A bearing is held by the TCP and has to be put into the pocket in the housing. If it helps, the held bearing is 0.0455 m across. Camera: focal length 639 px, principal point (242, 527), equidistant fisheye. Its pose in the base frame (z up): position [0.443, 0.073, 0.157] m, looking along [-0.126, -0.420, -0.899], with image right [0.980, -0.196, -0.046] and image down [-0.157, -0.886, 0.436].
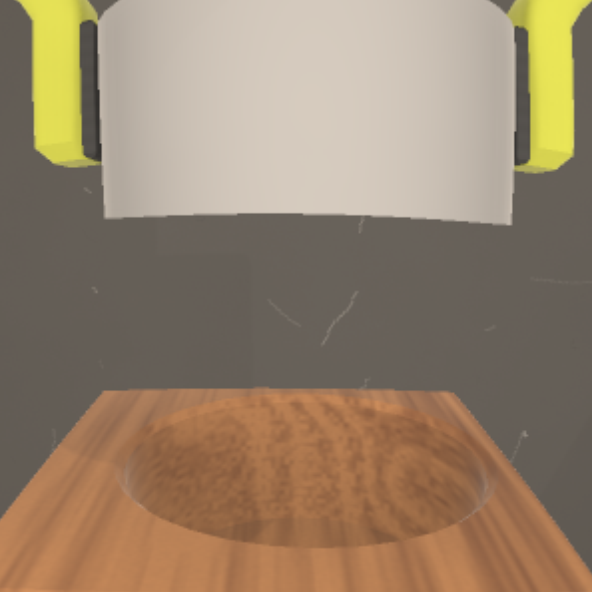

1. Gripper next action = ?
It's lined up and straight, so guide it straight in.
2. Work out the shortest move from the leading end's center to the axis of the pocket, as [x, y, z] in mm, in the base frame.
[0.2, 0.0, -0.1]
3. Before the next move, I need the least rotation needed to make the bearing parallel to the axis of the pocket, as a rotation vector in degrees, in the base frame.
[0, 0, 0]
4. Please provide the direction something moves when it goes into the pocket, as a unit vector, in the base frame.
[-0.18, -0.98, -0.06]
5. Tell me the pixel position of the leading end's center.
(307, 210)
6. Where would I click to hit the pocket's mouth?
(306, 449)
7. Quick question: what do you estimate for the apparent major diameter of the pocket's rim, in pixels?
364 px
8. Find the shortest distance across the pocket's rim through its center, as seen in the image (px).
145 px
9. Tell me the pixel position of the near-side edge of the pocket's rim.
(304, 541)
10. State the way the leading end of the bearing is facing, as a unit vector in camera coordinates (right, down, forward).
[0.02, 0.87, 0.49]
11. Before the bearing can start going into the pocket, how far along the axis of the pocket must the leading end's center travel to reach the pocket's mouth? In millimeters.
29.8 mm
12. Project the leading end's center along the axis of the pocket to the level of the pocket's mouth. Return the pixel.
(305, 450)
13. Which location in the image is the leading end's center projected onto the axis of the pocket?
(309, 210)
